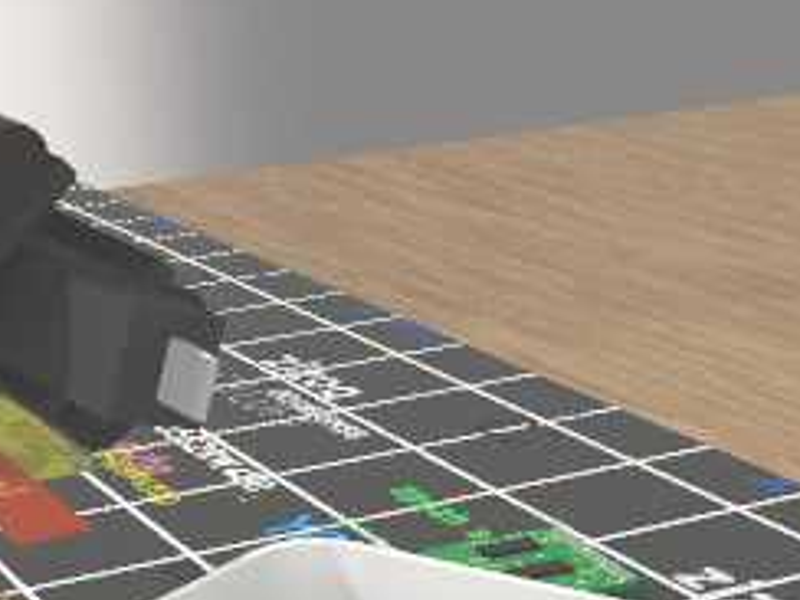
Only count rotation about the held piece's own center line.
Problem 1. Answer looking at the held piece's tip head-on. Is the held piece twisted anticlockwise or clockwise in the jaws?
Anticlockwise
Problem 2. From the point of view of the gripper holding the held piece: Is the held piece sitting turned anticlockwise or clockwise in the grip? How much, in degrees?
Clockwise, 31°
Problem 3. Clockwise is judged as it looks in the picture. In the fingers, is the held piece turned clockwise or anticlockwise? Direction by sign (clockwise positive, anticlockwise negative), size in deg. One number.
-31
